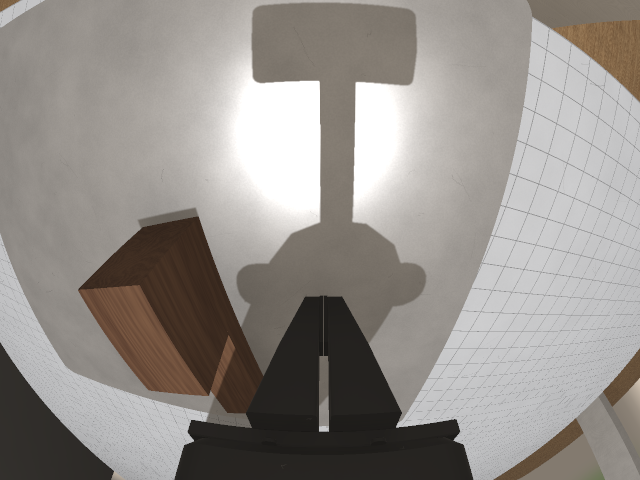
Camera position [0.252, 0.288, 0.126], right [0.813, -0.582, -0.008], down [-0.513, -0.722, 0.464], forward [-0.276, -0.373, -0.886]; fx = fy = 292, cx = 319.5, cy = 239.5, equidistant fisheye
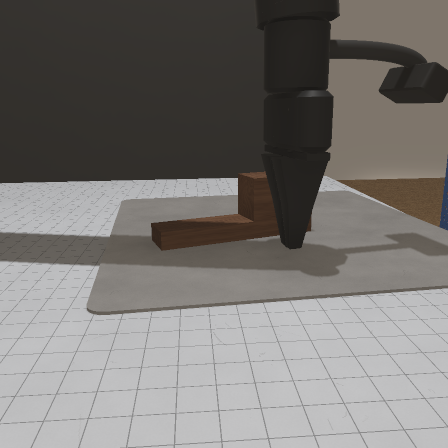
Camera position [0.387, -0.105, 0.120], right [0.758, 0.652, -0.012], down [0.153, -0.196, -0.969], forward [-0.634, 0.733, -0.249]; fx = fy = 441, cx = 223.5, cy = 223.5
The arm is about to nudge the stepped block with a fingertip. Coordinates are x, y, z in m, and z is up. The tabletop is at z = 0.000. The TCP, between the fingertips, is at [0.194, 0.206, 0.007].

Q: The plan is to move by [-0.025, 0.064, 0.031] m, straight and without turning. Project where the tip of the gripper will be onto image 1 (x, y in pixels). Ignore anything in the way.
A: [179, 275]

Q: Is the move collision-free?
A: No.
